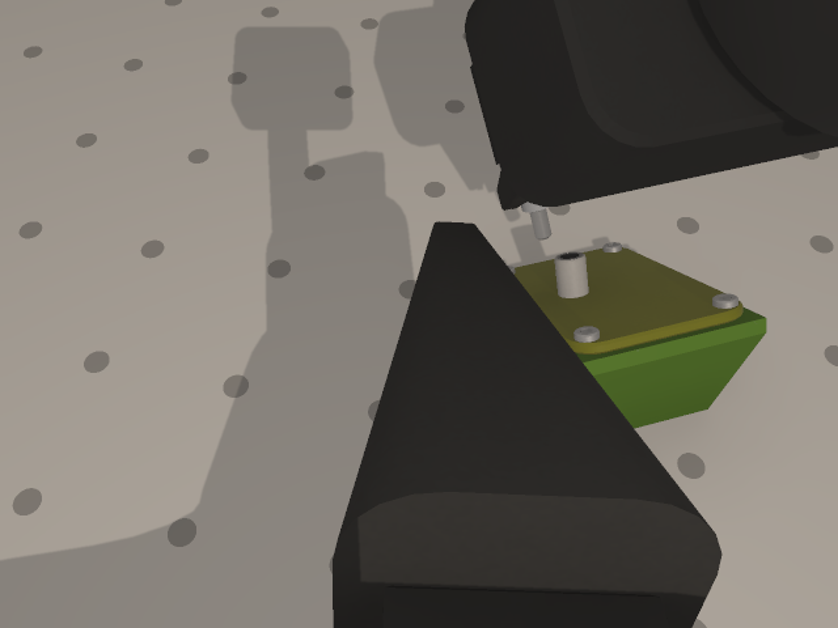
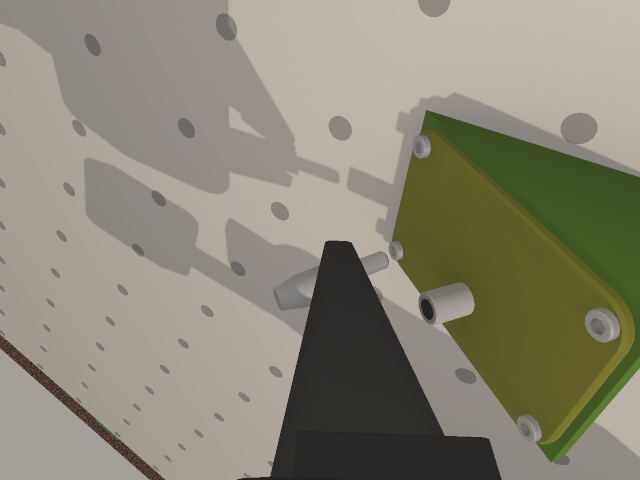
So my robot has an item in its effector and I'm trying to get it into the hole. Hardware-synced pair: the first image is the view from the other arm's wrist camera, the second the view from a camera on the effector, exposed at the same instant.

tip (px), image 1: (544, 237)
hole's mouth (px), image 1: (569, 256)
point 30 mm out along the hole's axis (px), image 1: (560, 157)
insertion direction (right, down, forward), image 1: [0.16, 0.93, 0.33]
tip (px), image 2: (385, 258)
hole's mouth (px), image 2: (427, 309)
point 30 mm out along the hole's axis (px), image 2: (326, 339)
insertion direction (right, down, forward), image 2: [0.92, -0.20, 0.34]
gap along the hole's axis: 1 mm
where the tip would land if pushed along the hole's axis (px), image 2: (389, 257)
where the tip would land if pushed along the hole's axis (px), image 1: (544, 241)
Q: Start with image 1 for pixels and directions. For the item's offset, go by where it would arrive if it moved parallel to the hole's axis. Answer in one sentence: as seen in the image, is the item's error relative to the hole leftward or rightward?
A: Its error is leftward.
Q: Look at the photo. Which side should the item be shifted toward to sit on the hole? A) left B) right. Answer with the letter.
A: B
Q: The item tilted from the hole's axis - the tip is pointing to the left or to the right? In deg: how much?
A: 6 deg right
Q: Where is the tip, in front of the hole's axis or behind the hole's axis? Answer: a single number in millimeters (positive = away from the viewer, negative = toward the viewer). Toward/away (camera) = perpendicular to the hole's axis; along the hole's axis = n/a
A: 20
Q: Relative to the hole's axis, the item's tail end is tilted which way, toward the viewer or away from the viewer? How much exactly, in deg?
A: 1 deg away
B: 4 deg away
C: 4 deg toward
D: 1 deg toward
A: C
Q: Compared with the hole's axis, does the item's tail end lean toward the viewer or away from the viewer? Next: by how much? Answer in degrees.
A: 4 deg toward
